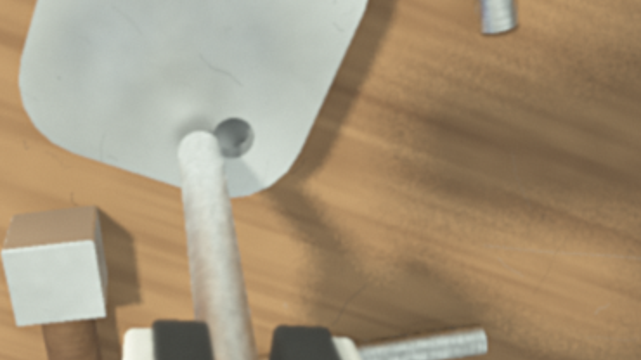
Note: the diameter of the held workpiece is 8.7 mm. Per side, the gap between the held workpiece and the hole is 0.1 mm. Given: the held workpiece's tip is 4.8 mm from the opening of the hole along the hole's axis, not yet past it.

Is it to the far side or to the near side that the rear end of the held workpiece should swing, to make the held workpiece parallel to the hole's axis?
near side

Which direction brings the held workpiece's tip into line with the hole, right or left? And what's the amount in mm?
7.3 mm right

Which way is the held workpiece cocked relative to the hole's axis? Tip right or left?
right

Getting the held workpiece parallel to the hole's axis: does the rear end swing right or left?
right
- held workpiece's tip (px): (199, 150)
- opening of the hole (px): (233, 138)
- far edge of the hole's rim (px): (238, 157)
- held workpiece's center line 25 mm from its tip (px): (208, 219)
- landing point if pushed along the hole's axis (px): (197, 142)
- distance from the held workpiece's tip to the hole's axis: 7.5 mm
